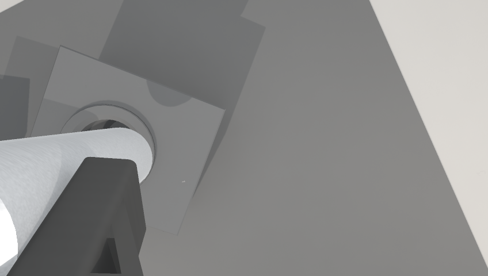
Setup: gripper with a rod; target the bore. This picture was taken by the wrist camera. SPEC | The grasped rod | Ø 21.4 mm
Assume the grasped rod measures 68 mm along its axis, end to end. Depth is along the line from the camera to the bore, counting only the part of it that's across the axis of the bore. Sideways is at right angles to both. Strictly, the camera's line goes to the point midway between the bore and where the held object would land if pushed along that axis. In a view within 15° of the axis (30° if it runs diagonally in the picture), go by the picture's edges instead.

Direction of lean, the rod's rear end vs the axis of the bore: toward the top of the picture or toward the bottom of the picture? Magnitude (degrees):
up, 1°
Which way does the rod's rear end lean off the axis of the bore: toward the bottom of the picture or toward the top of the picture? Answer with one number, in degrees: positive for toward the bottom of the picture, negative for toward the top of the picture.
-1
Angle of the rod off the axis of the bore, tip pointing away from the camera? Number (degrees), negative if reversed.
1
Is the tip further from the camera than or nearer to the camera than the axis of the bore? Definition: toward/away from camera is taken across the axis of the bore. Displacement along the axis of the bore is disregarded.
nearer
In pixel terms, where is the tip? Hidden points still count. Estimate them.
[122, 157]
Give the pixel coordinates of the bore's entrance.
[106, 151]
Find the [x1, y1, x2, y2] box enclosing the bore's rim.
[72, 119, 139, 183]
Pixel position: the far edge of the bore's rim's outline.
[75, 164]
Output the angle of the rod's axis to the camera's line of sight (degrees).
21°
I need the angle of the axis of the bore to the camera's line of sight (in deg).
24°
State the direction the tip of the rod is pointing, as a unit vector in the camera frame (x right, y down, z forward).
[-0.09, -0.08, 0.99]
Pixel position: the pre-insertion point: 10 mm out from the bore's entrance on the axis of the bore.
[94, 156]
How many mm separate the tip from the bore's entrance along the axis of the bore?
18.3 mm
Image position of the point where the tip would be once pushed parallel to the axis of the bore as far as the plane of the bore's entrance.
[138, 149]
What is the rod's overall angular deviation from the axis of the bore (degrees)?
1°
